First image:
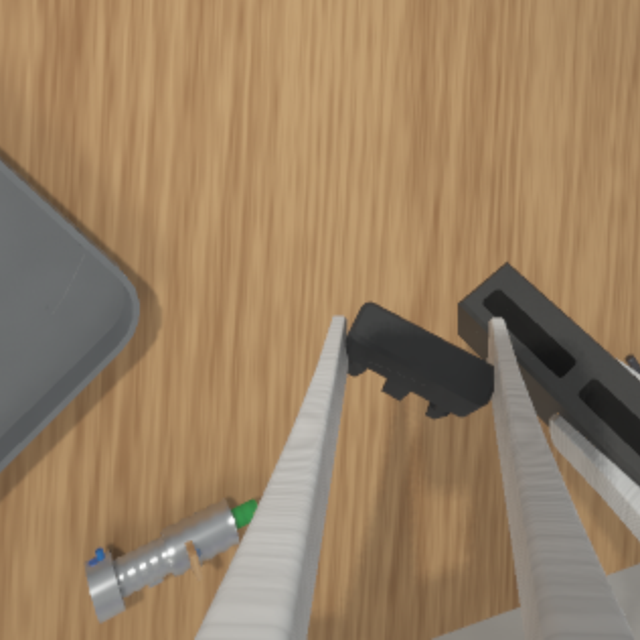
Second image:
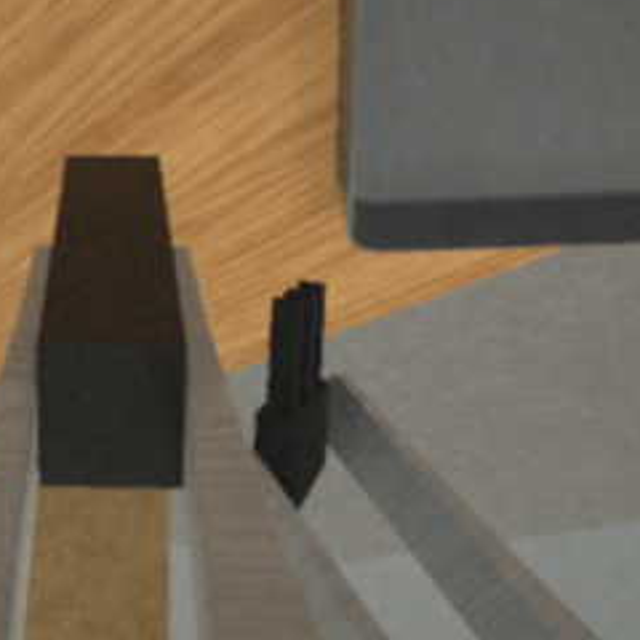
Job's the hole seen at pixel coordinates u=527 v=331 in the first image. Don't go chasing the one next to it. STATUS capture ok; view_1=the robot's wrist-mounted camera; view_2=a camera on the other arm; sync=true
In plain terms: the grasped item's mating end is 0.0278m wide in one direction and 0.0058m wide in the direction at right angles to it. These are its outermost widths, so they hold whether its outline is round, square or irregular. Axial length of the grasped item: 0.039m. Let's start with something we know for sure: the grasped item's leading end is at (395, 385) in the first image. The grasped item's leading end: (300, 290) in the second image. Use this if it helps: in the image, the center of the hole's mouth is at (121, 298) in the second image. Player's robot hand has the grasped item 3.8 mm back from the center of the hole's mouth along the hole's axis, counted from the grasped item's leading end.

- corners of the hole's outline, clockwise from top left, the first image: (480, 302), (498, 287), (578, 362), (560, 379)
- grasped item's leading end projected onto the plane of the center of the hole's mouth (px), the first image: (396, 391)
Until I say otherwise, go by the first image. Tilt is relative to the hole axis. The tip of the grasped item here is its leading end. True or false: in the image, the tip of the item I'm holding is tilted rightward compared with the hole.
False
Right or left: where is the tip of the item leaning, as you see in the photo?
left
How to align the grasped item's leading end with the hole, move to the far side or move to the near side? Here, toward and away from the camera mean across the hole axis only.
far side
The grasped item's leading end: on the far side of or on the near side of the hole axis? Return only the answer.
near side
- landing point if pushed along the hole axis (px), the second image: (301, 273)
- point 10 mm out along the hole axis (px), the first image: (530, 315)
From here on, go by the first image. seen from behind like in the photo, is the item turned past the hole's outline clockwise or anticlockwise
anticlockwise
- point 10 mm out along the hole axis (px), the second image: (121, 346)
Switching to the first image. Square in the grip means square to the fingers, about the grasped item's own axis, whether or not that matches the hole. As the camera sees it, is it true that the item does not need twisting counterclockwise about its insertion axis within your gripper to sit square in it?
No
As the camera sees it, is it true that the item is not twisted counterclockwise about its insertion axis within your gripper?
Yes
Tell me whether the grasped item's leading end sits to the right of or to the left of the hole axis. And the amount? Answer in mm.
34.3 mm left
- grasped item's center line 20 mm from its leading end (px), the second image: (295, 391)
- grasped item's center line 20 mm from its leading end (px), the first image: (409, 370)
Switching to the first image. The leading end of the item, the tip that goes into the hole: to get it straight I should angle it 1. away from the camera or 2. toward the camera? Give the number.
2
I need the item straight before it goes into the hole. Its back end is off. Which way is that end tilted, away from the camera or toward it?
Toward the camera.
